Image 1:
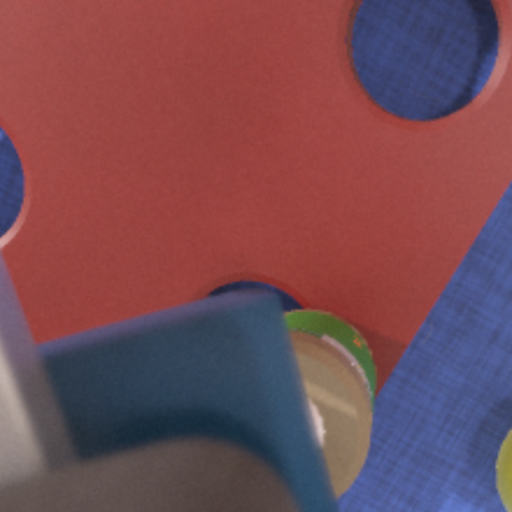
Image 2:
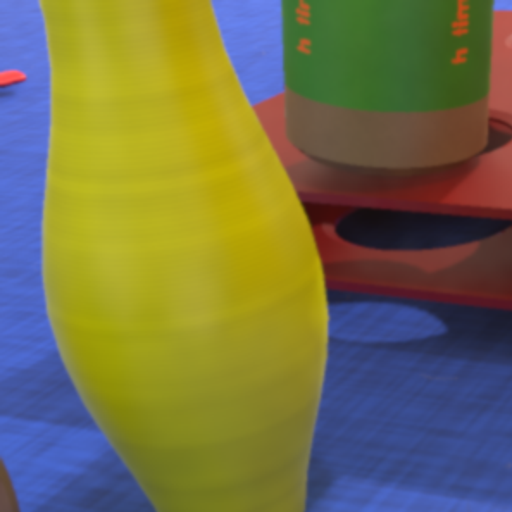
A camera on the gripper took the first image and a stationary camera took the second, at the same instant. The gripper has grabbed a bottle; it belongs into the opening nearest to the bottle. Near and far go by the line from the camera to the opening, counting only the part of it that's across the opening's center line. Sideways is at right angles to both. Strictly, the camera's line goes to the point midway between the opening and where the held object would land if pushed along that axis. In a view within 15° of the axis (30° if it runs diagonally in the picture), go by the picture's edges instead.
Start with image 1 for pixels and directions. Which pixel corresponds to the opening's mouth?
(250, 350)

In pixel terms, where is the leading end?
(309, 375)

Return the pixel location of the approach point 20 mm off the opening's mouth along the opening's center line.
(234, 371)

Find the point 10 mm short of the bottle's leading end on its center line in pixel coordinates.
(306, 381)

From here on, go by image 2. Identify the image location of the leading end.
(387, 146)

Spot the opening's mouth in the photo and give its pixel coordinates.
(418, 134)

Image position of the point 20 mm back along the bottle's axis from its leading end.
(388, 23)

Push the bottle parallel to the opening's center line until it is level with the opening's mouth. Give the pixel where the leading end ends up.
(389, 161)

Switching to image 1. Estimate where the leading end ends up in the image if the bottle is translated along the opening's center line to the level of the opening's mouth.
(311, 372)

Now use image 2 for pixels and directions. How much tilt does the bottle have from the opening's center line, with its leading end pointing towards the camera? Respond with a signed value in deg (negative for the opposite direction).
-3

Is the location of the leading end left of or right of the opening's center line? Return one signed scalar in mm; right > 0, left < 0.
-5.5

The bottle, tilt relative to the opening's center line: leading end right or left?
left

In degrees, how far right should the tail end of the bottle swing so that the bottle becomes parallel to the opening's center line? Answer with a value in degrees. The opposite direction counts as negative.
-8

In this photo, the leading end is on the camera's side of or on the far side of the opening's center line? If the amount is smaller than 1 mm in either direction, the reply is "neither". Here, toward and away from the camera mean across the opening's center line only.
camera's side

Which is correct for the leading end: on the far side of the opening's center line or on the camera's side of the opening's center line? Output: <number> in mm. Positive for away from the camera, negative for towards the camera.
-15.1
